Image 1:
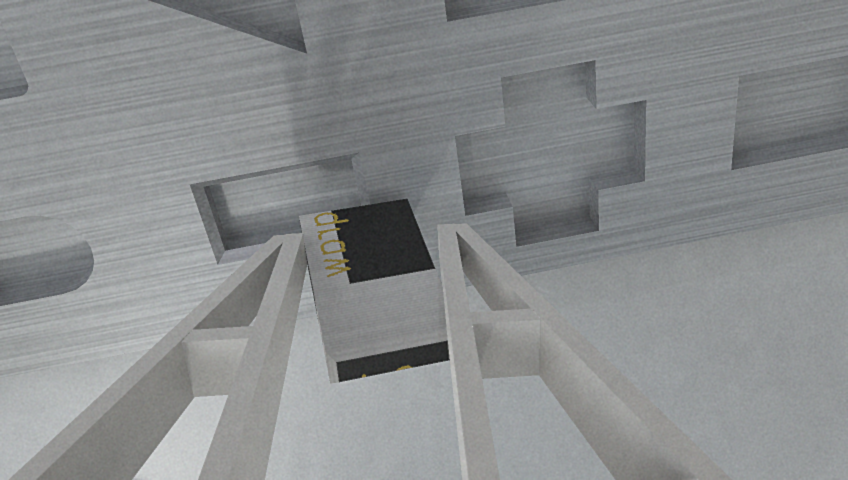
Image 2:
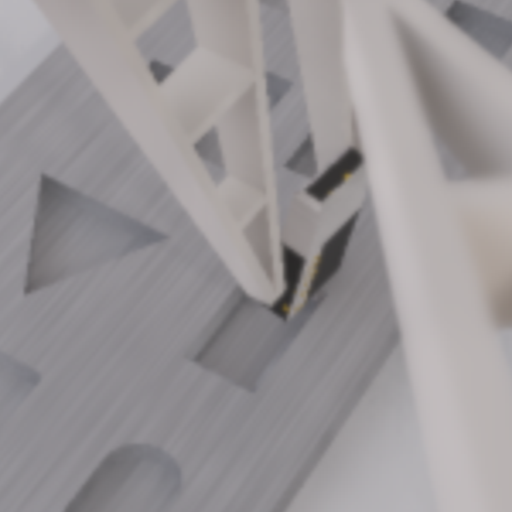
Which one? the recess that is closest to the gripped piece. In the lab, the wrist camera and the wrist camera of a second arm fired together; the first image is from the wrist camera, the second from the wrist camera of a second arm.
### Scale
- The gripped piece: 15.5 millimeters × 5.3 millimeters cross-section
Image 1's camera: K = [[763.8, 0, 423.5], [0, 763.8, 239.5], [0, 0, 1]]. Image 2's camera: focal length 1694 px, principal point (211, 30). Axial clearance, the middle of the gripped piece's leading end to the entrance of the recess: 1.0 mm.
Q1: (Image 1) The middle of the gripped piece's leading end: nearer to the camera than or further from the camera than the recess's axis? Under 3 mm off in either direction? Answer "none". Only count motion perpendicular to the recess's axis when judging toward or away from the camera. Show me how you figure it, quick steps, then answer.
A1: Image 1: leading end at (354, 218), recess at (286, 210)
Image 2: leading end at (299, 290), recess at (256, 324)
Let g be the gap along the axis, d the offset away from image 1's camera, and s the offset to the right in image 1
s ≈ 9.6 mm
In image 1 it looks 0.7 mm out along the axis: 0.49 g + 0.87 d - 0.08 s = 0.7
In image 2 it looks 6.1 mm out along the axis: 0.6 g - 0.49 d + 0.63 s = 6.1
Solving: g = 1.0 mm, d = 1.1 mm
So: none

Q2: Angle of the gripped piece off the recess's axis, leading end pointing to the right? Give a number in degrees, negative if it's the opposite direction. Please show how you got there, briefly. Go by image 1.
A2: Leading end at (354, 218)
20 mm back along its center line: (381, 311)
If it were straight, that would be at (363, 299)
The difference has a component of 17.9 px to the right
At about 8.15 px/mm, that's 17.9 / 8.15 = 2.2 mm
Its rear end leans asin(2.2 / 20) = 6° that way, so its leading end points to the left
So: -6

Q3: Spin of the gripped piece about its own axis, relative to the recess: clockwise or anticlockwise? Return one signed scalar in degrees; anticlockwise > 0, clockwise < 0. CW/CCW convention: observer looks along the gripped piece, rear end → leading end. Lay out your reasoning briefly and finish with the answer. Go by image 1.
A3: Across its leading end, its midline runs from (307, 225) to (400, 210)
Matched to the recess, that would run from (308, 229) to (399, 207)
So it's rolled about 6° clockwise
So: -6

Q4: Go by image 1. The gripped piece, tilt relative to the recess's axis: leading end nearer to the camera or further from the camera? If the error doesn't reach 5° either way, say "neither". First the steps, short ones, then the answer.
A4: If it were straight, the gripped piece would be seen about 30° from end-on
It's seen about 37° from end-on
Its rear end leans 37 - 30 = 7° further from the camera, so its leading end points nearer to the camera
So: nearer

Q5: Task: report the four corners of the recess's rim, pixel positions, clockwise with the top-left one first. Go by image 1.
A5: (202, 191), (351, 162), (365, 228), (224, 255)

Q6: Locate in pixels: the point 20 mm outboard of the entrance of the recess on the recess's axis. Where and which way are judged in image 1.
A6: (283, 291)

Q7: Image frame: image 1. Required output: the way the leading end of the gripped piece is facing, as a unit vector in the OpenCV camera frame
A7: [-0.24, -0.60, 0.77]

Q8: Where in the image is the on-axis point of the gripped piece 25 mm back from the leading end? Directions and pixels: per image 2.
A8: (331, 189)

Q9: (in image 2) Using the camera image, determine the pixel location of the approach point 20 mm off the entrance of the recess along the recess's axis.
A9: (260, 245)

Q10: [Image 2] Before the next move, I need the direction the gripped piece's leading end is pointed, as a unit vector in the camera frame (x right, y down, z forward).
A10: [-0.17, 0.73, 0.66]

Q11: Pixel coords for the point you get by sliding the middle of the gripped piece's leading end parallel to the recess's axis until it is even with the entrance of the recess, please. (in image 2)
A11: (298, 293)

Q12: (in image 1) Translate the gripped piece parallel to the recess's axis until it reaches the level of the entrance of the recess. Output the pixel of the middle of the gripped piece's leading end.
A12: (353, 214)

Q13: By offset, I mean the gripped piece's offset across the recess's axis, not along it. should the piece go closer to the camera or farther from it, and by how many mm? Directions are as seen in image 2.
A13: closer to the camera, 7.0 mm

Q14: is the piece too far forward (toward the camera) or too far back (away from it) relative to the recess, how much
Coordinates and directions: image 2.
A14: too far back, 7.0 mm
